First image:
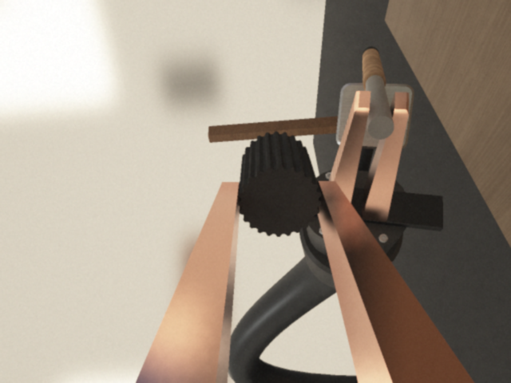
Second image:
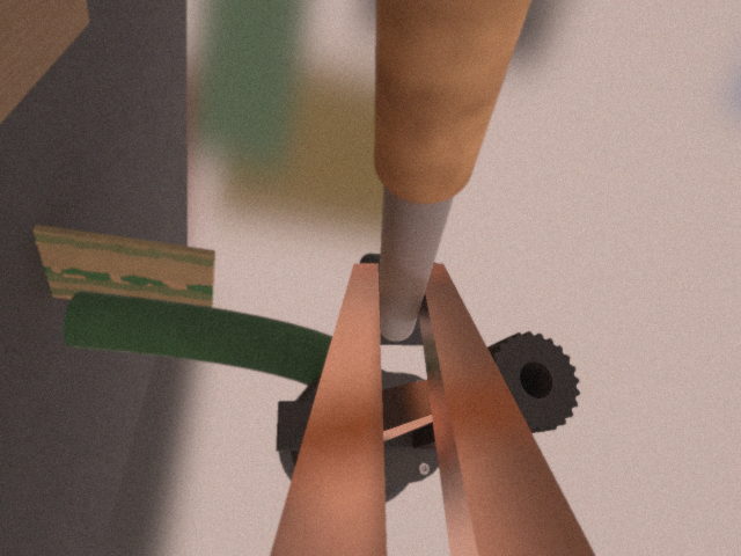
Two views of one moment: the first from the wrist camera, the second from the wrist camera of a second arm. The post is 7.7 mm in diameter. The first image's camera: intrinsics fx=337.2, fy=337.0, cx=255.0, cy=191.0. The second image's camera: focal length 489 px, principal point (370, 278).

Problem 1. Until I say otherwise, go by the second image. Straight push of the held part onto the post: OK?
No. Swing the held part's rear end 14 degrees right, pivoting on its leading end. Shift the held part 31 mm left and 10 mm up in the image. Then push it straight on.
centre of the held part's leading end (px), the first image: (275, 163)
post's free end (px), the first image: (380, 127)
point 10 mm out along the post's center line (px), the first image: (382, 140)
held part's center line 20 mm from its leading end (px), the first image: (278, 196)
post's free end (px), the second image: (395, 323)
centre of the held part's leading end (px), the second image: (536, 379)
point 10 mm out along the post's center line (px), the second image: (393, 335)
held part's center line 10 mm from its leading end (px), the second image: (512, 386)
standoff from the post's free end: 11 mm
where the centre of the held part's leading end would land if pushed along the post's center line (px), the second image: (554, 369)
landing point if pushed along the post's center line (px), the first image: (282, 149)
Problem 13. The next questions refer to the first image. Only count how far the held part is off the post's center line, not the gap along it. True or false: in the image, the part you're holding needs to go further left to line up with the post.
False
